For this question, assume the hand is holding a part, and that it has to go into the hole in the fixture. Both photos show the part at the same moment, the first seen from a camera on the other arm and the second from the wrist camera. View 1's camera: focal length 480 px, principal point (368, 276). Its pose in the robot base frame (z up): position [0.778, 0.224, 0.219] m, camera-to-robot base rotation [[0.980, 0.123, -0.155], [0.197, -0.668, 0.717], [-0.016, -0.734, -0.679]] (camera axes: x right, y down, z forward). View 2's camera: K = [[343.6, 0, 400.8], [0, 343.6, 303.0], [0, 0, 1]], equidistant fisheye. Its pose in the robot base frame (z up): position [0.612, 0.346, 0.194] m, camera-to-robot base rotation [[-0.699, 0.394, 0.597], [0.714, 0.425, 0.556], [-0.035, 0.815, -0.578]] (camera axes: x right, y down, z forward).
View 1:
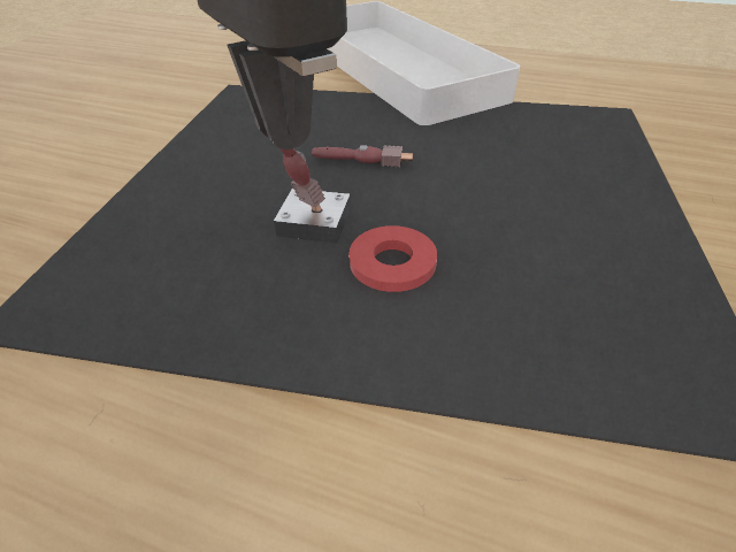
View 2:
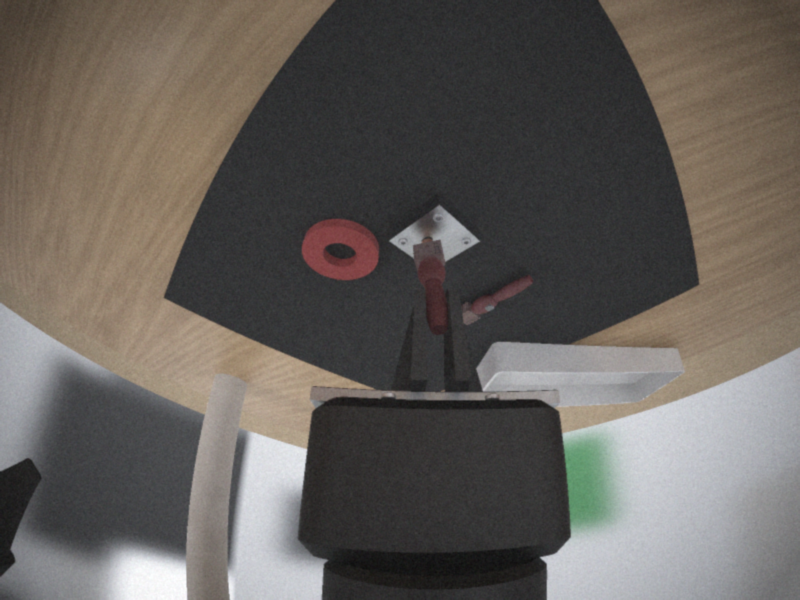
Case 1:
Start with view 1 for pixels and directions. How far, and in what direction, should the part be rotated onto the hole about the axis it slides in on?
32 degrees counterclockwise
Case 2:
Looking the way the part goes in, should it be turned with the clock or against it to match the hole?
Against it
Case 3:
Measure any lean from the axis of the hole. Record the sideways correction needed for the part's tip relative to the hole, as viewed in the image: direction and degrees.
Left, 16°
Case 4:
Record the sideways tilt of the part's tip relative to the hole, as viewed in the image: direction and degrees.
Right, 16°
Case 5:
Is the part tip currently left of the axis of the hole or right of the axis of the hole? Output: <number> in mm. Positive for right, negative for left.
0.2
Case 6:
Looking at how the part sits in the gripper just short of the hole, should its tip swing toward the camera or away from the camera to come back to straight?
Its tip should swing 5° toward the camera.
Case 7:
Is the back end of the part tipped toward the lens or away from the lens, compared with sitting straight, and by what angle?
Toward the lens, 5°
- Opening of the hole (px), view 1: (316, 210)
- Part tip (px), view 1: (317, 208)
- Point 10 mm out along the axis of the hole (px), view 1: (315, 195)
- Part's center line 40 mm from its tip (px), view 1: (290, 154)
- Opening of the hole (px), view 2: (427, 240)
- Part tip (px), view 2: (427, 242)
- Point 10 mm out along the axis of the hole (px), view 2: (427, 253)
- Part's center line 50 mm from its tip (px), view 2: (434, 296)
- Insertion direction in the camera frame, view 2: [0.03, -0.82, 0.58]
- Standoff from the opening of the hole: 0.8 mm
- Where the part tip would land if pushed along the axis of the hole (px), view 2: (427, 241)
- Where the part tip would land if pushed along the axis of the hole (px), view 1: (317, 210)
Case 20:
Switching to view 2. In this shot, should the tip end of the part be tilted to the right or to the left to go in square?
It should be tilted to the right.
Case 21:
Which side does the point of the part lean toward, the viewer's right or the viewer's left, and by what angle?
The viewer's left, 3°
